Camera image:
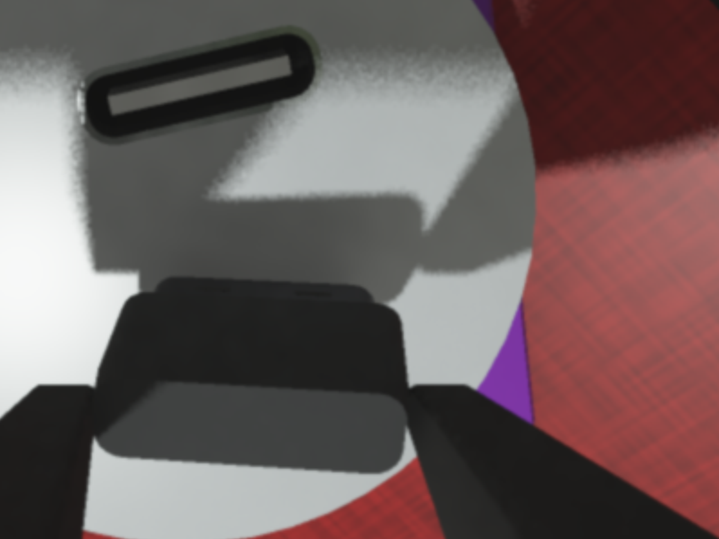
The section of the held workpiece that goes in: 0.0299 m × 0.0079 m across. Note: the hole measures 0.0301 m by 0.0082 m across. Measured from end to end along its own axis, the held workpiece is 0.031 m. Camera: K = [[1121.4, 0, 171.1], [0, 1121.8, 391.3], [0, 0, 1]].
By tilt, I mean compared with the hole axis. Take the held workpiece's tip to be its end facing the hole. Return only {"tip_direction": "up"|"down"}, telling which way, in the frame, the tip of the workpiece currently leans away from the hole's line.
{"tip_direction": "up"}
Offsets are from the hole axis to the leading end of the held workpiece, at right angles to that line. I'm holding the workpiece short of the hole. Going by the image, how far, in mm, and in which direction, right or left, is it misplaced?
8.7 mm, right
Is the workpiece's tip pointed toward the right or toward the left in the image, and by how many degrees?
Toward the right, 7°
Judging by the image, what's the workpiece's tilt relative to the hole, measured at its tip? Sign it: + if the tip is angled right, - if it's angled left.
7°
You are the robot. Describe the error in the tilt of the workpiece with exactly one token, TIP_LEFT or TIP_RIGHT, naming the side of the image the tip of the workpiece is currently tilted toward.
TIP_RIGHT
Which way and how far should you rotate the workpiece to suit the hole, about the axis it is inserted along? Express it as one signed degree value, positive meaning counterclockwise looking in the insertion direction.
+13°
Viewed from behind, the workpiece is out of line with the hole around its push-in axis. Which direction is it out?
Clockwise
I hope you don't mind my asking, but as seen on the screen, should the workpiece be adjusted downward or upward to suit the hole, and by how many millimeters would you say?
Upward, 28.1 mm
